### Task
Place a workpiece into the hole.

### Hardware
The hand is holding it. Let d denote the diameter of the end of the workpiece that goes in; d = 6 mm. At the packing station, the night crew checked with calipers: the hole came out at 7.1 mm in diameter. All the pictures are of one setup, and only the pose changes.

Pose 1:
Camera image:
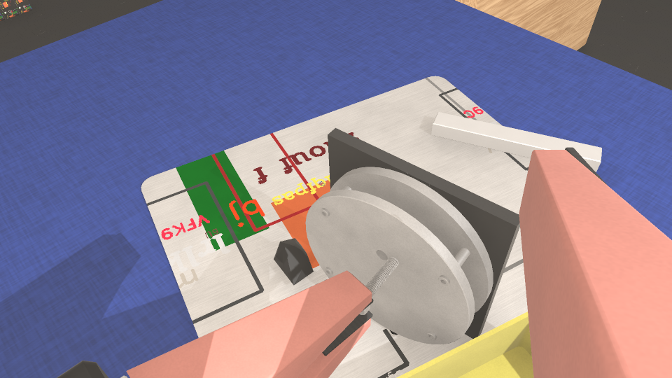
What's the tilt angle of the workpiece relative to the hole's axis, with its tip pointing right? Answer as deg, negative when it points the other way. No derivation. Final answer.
0
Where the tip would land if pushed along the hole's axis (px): (394, 260)
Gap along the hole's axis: 0.4 mm

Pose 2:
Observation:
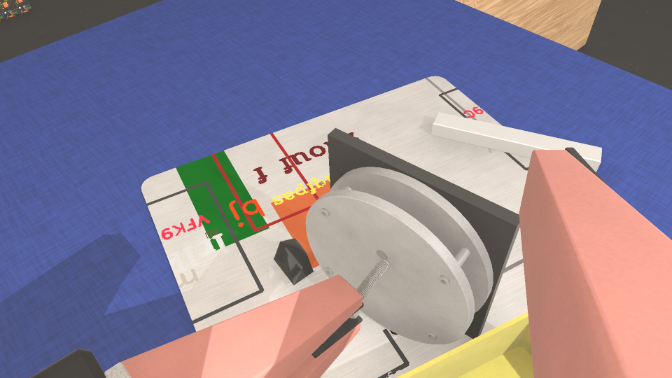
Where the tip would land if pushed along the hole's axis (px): (387, 259)
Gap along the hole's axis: 2.5 mm

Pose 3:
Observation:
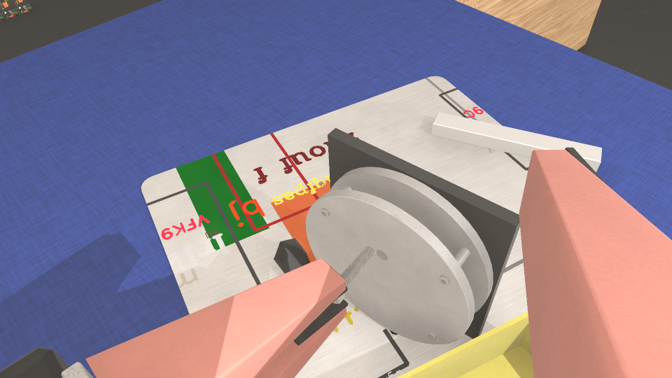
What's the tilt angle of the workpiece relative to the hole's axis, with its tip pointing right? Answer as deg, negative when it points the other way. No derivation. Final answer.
0
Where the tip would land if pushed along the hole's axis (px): (379, 240)
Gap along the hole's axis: 7.0 mm

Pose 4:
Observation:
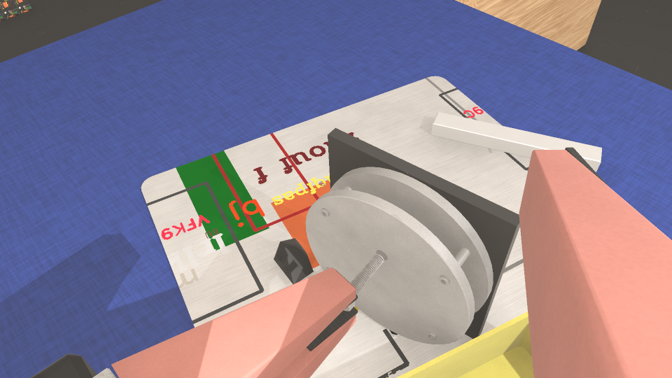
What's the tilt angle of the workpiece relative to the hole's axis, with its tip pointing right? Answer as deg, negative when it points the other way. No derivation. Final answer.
0
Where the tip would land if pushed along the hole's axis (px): (381, 255)
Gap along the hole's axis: 2.2 mm
